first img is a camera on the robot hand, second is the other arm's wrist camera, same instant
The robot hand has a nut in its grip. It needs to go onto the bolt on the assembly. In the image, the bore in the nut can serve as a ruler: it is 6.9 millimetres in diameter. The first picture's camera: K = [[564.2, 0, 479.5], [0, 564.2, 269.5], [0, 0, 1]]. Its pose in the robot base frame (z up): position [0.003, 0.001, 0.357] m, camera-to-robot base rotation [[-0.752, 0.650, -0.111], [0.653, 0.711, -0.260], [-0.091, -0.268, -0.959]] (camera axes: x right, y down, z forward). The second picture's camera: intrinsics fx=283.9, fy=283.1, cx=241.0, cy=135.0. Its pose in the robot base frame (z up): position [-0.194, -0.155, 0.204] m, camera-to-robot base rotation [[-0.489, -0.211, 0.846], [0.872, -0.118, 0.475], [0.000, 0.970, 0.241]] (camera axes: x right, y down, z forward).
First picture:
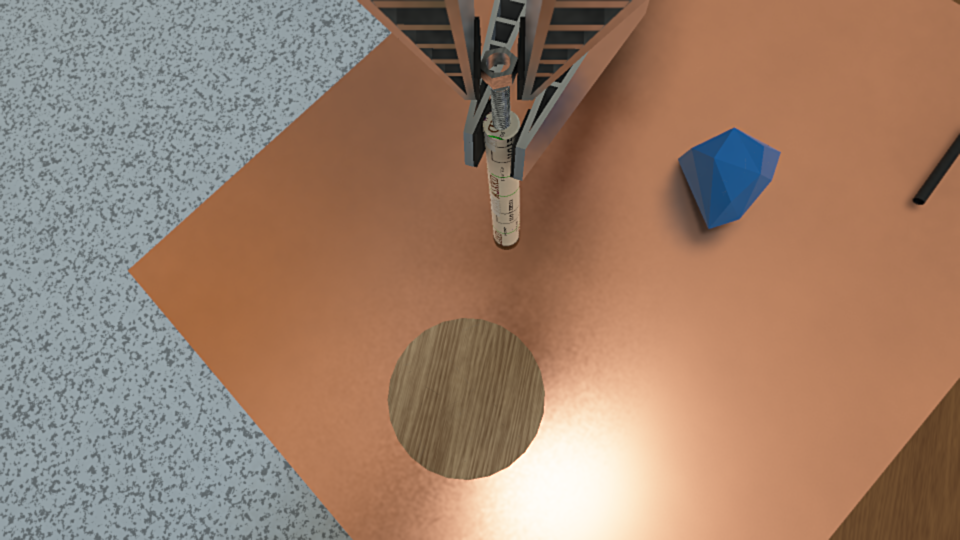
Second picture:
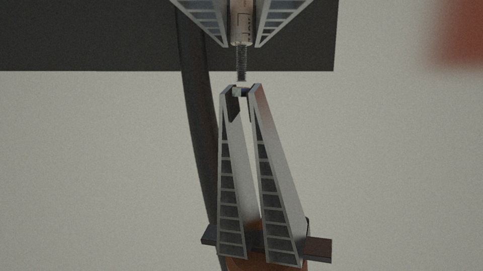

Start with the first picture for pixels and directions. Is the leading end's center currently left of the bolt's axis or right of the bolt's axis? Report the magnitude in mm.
0 mm

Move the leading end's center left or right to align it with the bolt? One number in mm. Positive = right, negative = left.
0

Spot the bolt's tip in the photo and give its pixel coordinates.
(499, 83)

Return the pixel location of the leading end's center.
(499, 74)

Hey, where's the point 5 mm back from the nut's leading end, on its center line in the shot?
(498, 62)

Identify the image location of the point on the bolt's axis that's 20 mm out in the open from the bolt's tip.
(497, 32)

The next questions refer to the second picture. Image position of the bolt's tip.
(241, 81)

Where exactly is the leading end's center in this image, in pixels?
(241, 87)

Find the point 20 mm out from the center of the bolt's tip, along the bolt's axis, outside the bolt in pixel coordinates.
(241, 117)

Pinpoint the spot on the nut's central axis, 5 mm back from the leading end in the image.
(240, 96)

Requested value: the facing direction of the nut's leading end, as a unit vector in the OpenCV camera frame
[0.04, -0.98, -0.20]

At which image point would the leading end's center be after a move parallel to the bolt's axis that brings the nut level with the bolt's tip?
(241, 81)

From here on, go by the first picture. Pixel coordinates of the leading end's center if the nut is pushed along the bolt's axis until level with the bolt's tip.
(500, 80)

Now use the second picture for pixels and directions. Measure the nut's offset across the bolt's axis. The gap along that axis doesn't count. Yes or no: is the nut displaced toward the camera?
Yes

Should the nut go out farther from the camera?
Yes
